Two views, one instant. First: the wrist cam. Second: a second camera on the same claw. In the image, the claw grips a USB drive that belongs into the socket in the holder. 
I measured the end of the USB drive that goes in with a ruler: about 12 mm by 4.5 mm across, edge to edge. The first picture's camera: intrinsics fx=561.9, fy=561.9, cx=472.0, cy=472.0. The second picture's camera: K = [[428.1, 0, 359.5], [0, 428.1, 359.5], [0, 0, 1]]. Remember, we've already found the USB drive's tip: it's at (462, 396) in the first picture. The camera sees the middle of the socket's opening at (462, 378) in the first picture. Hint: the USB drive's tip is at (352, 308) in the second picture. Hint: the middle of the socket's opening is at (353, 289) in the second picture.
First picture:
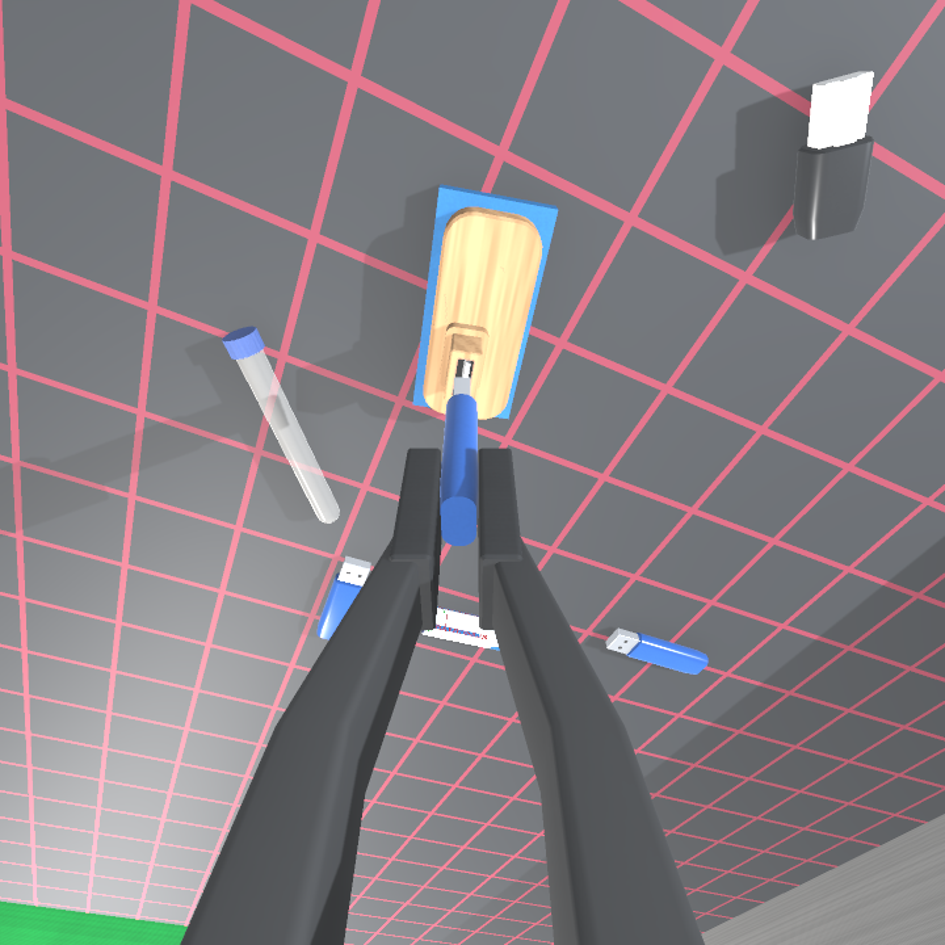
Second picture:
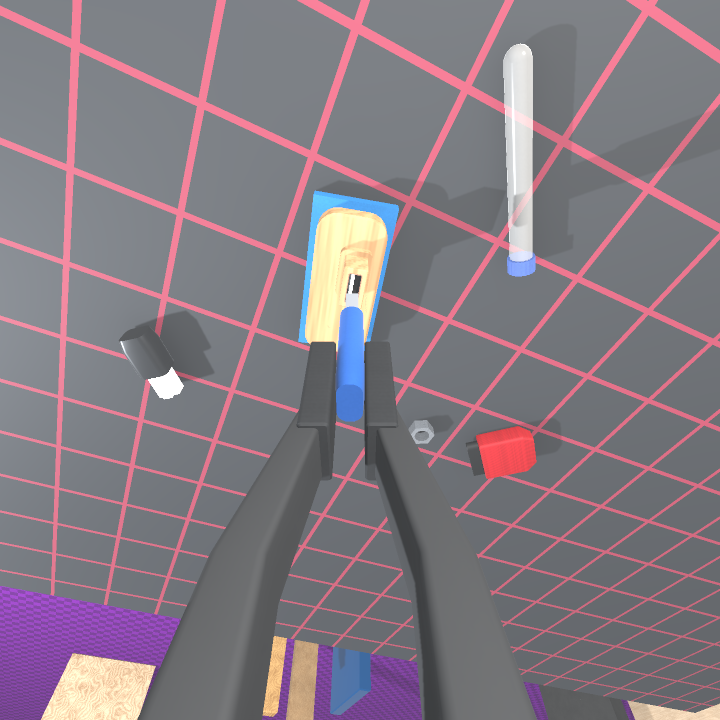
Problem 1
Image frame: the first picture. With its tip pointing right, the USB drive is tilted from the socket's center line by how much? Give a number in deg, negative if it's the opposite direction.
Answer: 0
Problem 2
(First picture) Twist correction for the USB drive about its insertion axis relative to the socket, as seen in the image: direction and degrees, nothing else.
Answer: clockwise 10°
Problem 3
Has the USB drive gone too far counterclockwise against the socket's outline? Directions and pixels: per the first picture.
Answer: Yes
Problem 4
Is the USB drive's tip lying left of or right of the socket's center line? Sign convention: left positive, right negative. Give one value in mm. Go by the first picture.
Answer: 0
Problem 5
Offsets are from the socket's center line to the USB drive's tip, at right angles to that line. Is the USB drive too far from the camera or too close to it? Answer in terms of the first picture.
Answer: Too close to the camera, by 1 mm.
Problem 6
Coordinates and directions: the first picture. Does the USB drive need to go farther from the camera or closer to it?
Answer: Farther from the camera, by 1 mm.
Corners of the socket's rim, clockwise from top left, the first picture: (458, 358), (474, 361), (467, 397), (452, 395)
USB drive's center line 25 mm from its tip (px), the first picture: (461, 444)
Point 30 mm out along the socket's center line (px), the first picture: (461, 430)
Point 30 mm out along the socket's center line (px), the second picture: (352, 328)
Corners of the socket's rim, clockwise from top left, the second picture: (349, 273), (361, 275), (356, 303), (345, 301)
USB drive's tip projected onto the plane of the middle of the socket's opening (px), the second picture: (352, 291)
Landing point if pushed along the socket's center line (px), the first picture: (463, 375)
